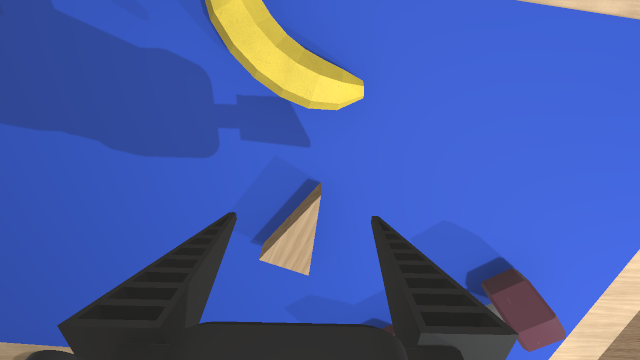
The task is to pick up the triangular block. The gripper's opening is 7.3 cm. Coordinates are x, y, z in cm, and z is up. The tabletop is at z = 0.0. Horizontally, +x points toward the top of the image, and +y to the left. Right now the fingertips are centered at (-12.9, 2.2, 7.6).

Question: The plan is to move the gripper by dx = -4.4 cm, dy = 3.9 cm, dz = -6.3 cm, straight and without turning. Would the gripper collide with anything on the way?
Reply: Yes

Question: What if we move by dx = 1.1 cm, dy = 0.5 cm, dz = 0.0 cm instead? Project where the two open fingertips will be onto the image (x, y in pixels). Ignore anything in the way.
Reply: (224, 198) and (363, 201)

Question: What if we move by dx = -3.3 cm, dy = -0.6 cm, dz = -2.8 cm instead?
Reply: (262, 233) and (368, 236)
